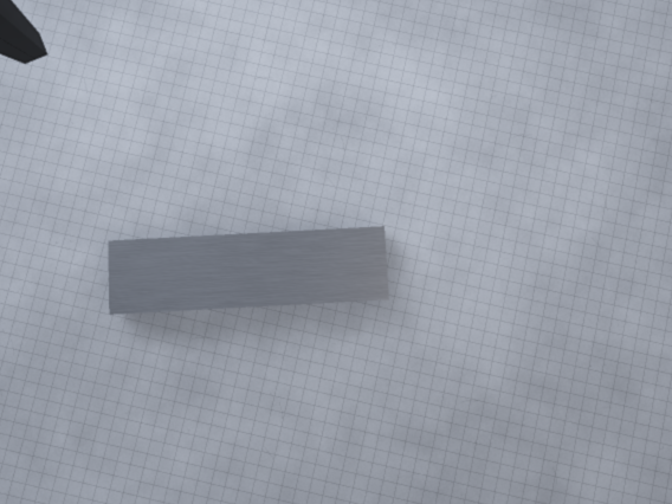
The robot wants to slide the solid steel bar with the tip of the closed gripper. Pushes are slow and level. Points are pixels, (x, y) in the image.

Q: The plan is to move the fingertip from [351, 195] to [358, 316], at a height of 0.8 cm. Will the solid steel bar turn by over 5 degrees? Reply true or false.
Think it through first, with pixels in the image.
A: In the image, it goes mostly down.
The center of mass is at [250, 270].
The push's line passes right of the center of mass.
Pushing down, right of the center of mass, turns it clockwise.
Answer: true
